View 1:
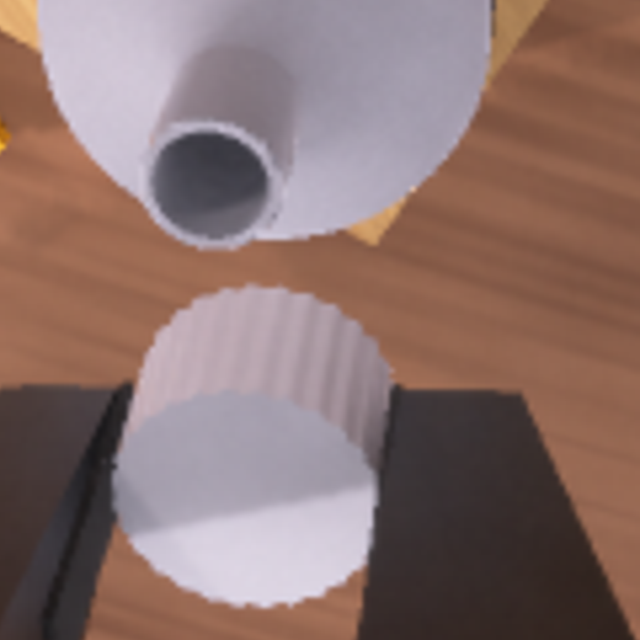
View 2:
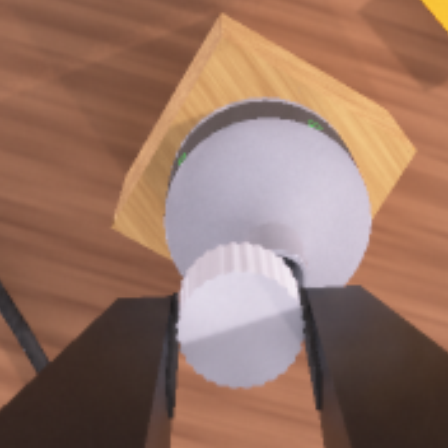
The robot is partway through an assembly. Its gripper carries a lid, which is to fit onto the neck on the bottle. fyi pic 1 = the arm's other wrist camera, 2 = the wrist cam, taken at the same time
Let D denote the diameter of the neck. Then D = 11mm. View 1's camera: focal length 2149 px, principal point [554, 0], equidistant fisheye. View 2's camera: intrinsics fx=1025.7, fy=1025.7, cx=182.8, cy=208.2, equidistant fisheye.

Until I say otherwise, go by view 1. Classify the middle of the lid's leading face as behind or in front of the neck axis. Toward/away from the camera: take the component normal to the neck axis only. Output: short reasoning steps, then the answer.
View 1: leading end at [269, 393], neck at [210, 185]
View 2: leading end at [238, 298], neck at [277, 281]
Let g be the gap along the axis, d the offset away from view 1's camera, and s the offset to the right in view 1
s ≈ 7.9 mm
In view 1 it looks 12.0 mm out along the axis: 0.48 g + 0.88 d - 0.05 s = 12.0
In view 2 it looks 1.6 mm out along the axis: 0.38 g - 0.85 d - 0.37 s = 1.6
Solving: g = 19.6 mm, d = 3.4 mm
Answer: behind
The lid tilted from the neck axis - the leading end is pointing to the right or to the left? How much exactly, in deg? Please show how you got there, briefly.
Leading end at [269, 393]
10 mm back along its center line: [250, 483]
If it were straight, that would be at [250, 478]
The difference has a component of 1.4 px to the right
At about 15.88 px/mm, that's 1.4 / 15.88 = 0.1 mm
Its rear end leans asin(0.1 / 10) = 1° that way, so its leading end points to the left
Answer: 1 degree left
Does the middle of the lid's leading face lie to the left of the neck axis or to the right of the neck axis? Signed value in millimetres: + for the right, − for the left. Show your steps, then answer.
Leading end at [269, 393], neck at [210, 185]
Gap along the axis ≈ 19.5 mm
Pushed straight on, it lands at [300, 254]
Its miss has a component of 105.7 px to the right
Scale that way ≈ 13.43 px/mm
Offset = 105.7 / 13.43 = 7.9 mm
Answer: 7.9
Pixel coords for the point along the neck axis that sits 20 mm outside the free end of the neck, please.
[165, 323]
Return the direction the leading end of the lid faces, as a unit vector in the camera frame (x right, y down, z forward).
[0.01, -0.41, 0.91]
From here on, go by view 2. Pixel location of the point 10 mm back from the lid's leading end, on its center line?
[240, 325]
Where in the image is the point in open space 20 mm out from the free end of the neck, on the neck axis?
[285, 333]
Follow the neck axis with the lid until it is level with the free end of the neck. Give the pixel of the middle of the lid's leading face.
[236, 251]
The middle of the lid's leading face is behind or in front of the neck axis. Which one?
in front
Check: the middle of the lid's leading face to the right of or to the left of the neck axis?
left
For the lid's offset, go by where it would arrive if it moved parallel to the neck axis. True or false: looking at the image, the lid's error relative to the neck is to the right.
False
